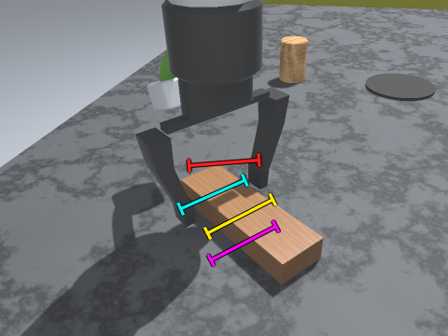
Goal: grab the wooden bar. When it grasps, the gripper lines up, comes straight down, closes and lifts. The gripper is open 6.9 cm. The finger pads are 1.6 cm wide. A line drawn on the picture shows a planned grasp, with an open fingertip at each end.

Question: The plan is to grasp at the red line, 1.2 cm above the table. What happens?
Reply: The fingers miss it, and close on air.
